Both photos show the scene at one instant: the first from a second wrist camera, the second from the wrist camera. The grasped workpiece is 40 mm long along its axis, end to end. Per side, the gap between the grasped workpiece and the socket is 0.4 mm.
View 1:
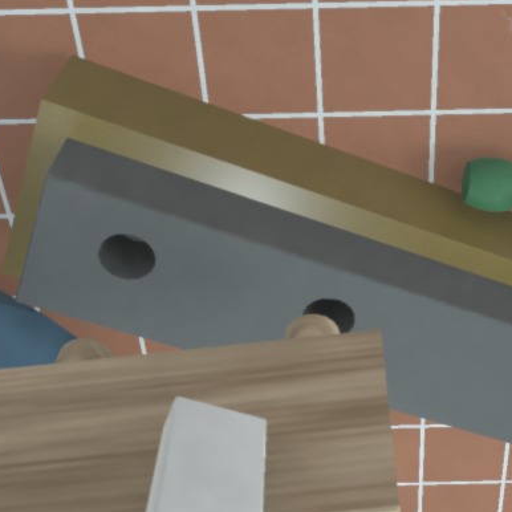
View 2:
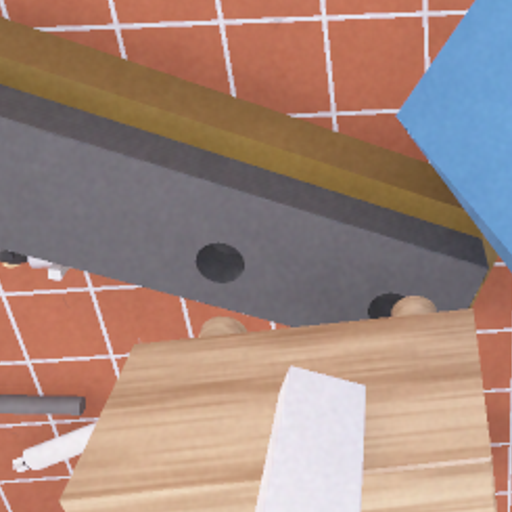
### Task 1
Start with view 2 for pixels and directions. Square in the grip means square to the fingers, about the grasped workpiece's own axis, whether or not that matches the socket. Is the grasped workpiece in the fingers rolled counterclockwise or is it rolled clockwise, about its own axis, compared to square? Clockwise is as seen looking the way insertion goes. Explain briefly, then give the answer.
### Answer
Across its leading end, its midline runs from [203, 334] to [436, 309]
Square in the fingers, that would run from [202, 288] to [428, 352]
So it's rolled about 28° counterclockwise
Answer: Counterclockwise
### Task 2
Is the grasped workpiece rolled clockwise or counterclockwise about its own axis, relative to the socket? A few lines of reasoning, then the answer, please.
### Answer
Across its leading end, its midline runs from [203, 334] to [436, 309]
Matched to the socket, that would run from [202, 288] to [428, 352]
So it's rolled about 28° counterclockwise
Answer: Counterclockwise
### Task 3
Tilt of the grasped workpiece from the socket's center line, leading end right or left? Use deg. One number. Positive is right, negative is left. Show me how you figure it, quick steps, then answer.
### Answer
Leading end at [319, 322]
10 mm back along its center line: [313, 361]
If it were straight, that would be at [315, 359]
The difference has a component of 1.4 px left
At about 6.08 px/mm, that's 1.4 / 6.08 = 0.2 mm
Its back end leans asin(0.2 / 10) = 1° that way, so its leading end points right
Answer: 1
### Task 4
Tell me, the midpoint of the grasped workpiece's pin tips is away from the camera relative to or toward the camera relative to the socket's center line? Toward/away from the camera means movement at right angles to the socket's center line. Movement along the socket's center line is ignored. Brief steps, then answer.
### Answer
View 2: leading end at [319, 322], socket at [307, 288]
View 1: leading end at [199, 345], socket at [230, 288]
Let g be the gap along the axis, d the offset away from view 2's camera, and s the offset to the right in view 2
s ≈ 3.0 mm
In view 2 it looks 5.6 mm out along the axis: 0.57 g + 0.82 d - 0.02 s = 5.6
In view 1 it looks 9.0 mm out along the axis: 0.63 g - 0.77 d + 0.02 s = 9.0
Solving: g = 12.2 mm, d = -1.6 mm
Answer: Toward
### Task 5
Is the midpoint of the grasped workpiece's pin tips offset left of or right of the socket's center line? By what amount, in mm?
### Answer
Right, 3.0 mm
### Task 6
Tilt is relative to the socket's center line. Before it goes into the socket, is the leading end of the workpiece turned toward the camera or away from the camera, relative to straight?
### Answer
toward
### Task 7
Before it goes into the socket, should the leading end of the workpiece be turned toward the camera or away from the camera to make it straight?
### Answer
away
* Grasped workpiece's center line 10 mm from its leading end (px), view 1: [191, 391]
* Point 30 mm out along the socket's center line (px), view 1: [204, 431]
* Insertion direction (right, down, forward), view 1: [-0.01, -0.55, 0.83]
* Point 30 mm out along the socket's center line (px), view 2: [291, 397]
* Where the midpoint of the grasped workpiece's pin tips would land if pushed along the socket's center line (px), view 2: [324, 283]
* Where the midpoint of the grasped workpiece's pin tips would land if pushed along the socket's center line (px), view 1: [210, 293]
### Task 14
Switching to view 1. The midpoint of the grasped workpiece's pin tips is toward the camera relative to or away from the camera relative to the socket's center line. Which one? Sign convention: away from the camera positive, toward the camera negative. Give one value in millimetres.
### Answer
1.7
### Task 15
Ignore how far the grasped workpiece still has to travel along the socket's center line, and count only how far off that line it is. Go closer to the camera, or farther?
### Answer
Closer.
